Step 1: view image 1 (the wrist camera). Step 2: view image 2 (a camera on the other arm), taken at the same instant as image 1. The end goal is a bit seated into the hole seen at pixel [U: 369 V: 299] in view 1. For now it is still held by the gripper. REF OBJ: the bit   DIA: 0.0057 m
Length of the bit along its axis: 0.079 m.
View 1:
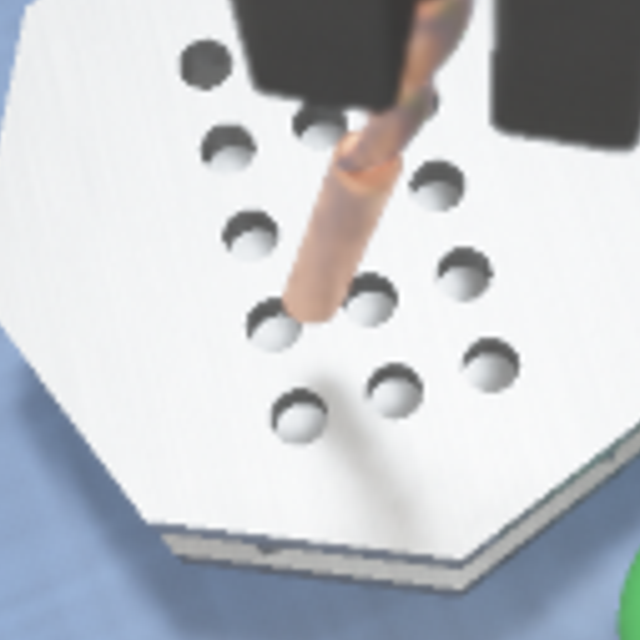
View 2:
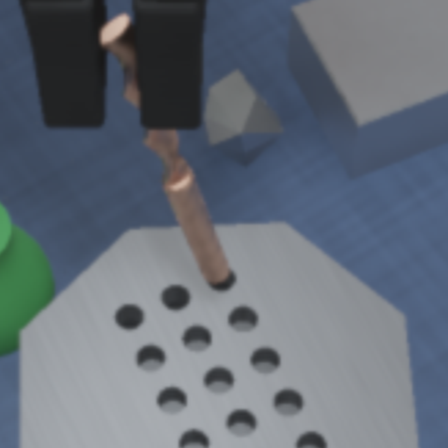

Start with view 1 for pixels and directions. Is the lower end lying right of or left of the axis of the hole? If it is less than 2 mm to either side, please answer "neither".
left
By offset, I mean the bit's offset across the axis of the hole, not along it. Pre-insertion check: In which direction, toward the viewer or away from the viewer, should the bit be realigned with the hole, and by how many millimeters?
Away from the viewer, 4 mm
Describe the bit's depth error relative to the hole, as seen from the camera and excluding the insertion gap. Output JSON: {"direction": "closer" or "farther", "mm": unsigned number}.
{"direction": "closer", "mm": 4}
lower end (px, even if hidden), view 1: (311, 299)
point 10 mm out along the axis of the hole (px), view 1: (364, 269)
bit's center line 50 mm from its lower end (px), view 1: (399, 83)
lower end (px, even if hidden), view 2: (216, 271)
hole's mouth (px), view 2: (197, 338)
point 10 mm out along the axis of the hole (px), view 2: (196, 314)
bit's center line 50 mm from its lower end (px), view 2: (158, 134)
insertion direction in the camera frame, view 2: [0.00, 0.38, 0.92]
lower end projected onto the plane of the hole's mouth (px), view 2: (215, 312)
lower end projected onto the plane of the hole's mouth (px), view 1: (323, 346)
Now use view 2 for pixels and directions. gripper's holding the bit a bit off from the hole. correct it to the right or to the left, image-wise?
to the left
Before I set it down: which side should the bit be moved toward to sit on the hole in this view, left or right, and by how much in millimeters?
Left, 4 millimeters
